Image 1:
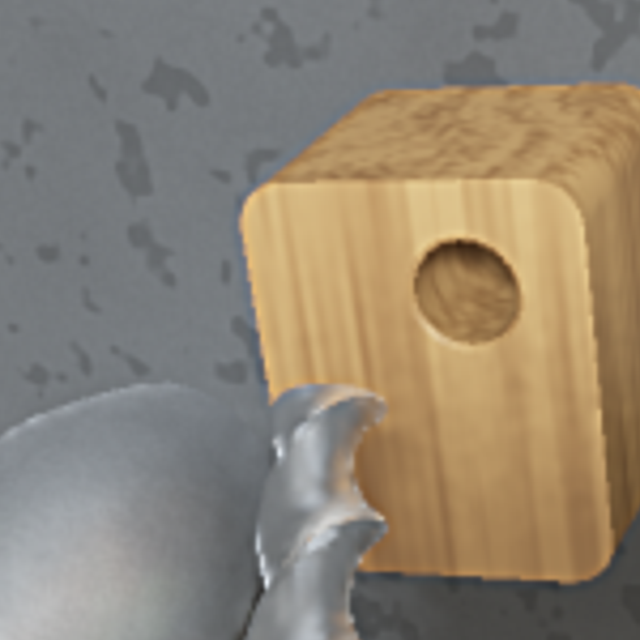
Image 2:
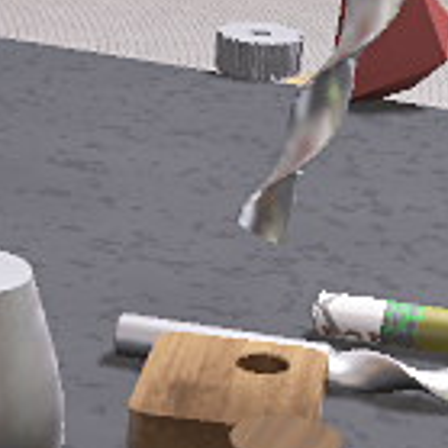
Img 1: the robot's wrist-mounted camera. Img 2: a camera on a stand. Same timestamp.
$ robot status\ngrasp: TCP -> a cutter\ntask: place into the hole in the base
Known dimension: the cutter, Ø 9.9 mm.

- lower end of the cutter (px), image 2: [257, 231]
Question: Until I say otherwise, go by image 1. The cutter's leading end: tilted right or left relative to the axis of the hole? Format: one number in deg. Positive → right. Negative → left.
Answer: -21
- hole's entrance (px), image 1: [464, 295]
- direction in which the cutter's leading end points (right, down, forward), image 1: [0.00, -0.49, 0.87]
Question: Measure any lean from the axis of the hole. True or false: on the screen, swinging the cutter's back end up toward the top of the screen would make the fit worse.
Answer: True
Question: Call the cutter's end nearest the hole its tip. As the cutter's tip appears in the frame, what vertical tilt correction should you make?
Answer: Tip tilted up
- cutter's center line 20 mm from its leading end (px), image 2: [303, 139]
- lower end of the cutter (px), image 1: [330, 407]
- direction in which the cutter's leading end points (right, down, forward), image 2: [-0.43, 0.80, 0.42]
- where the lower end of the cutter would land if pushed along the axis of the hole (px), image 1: [434, 291]
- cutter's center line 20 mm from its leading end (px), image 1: [324, 500]
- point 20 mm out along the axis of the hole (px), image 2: [269, 267]
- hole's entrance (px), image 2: [262, 362]
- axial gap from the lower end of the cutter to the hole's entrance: 27 mm
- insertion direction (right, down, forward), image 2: [-0.08, 0.89, 0.46]
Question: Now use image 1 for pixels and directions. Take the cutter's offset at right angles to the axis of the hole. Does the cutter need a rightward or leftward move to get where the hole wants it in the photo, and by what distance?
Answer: Rightward, 3 mm
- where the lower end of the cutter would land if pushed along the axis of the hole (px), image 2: [247, 360]
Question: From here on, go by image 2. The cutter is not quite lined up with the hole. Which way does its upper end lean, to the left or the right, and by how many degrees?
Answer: To the right, 21°
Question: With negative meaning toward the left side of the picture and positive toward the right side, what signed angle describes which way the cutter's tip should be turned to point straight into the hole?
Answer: +21°
